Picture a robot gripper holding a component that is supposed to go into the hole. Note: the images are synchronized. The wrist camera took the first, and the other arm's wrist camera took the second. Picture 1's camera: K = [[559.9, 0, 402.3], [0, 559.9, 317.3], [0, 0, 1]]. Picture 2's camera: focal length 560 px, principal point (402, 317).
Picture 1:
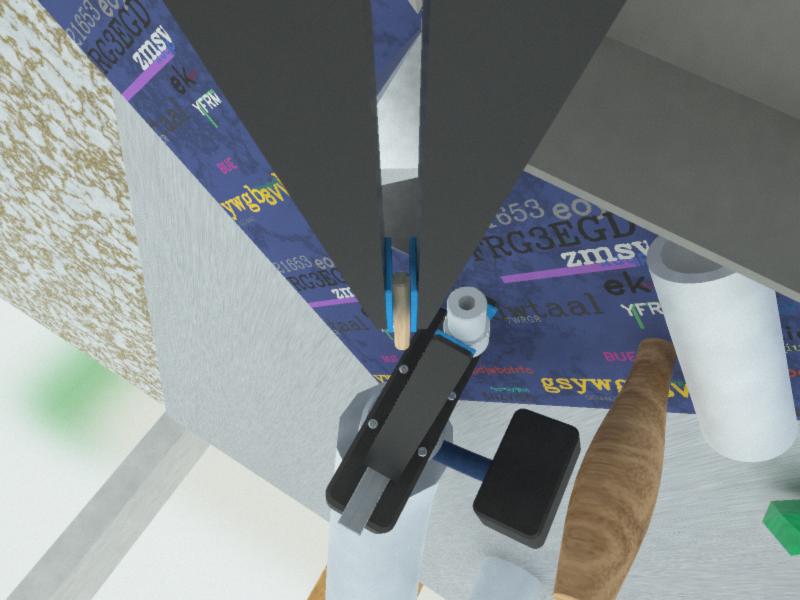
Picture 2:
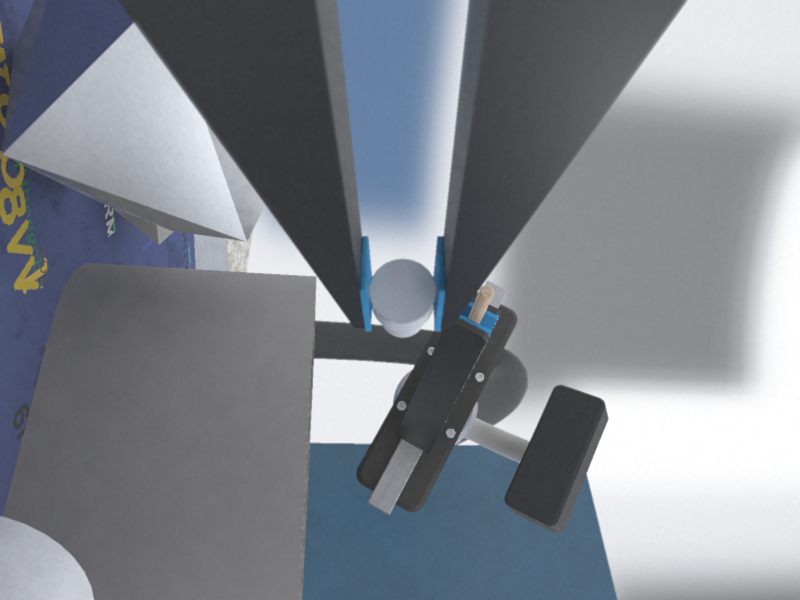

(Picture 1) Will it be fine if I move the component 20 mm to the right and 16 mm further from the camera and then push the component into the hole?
No. Tilt the component's back end 5° to the left, pivoting on its leading end. Then make that move, and push it straight in.
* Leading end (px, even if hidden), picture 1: (402, 344)
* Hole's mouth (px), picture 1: (466, 302)
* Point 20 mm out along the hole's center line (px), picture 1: (467, 265)
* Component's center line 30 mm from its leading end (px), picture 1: (401, 290)
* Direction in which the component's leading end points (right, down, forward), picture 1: [0.01, 0.45, 0.89]
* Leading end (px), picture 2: (486, 291)
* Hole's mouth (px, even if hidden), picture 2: (402, 315)
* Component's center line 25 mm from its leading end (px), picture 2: (474, 319)
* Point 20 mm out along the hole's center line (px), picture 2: (402, 330)
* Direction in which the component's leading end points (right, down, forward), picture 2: [0.02, -0.31, -0.95]
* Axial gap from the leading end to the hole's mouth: 8 mm
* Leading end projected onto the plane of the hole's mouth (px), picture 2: (491, 283)
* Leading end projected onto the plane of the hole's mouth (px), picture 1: (404, 355)
